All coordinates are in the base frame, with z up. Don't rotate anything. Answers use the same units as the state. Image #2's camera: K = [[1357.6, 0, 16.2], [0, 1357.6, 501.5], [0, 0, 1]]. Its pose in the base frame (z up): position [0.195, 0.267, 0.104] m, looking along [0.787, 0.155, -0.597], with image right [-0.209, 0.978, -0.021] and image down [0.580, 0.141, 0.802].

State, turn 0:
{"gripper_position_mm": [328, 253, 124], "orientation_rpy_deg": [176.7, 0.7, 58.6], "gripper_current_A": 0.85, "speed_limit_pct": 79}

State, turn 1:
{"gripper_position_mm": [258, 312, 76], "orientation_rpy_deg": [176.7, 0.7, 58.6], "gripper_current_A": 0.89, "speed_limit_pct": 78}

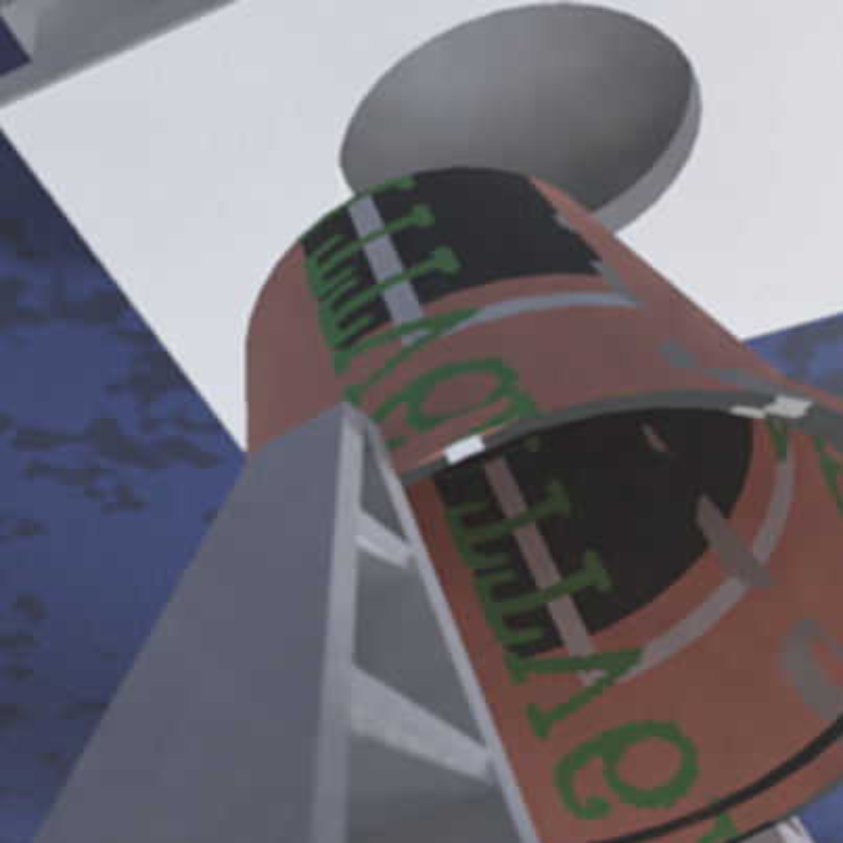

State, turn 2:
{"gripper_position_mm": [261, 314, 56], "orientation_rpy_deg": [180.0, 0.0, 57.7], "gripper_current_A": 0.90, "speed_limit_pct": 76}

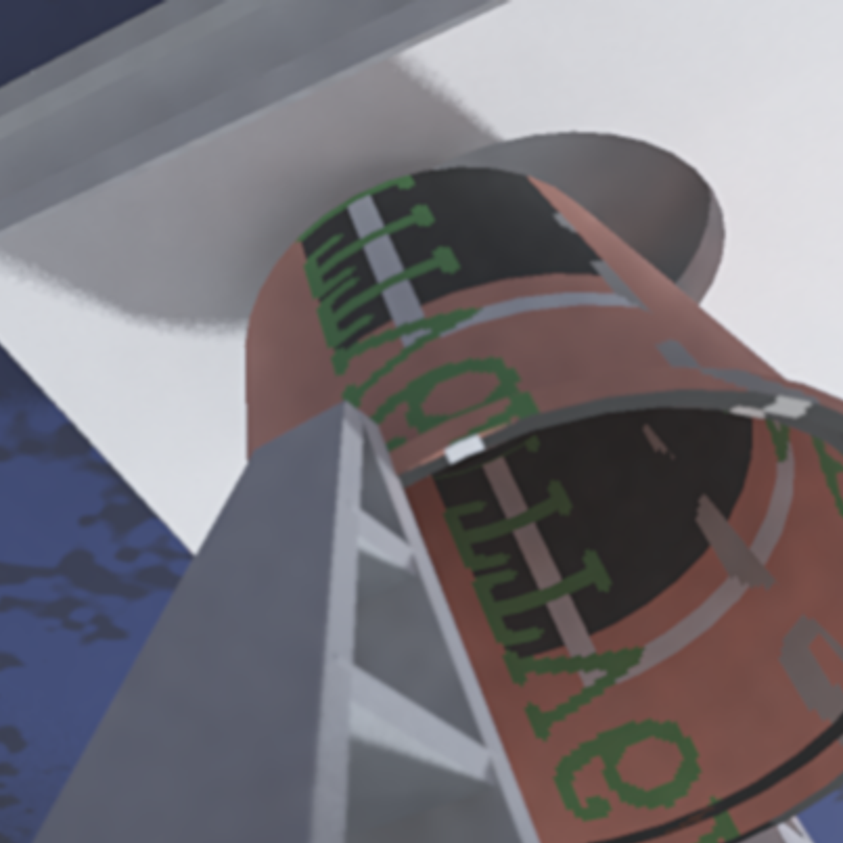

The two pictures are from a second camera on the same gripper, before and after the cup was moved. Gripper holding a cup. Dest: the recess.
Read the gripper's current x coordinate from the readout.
261
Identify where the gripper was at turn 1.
[258, 312, 76]
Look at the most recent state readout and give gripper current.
0.90 A
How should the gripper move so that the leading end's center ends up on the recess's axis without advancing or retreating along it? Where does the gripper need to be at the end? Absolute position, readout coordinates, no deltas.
[259, 322, 56]
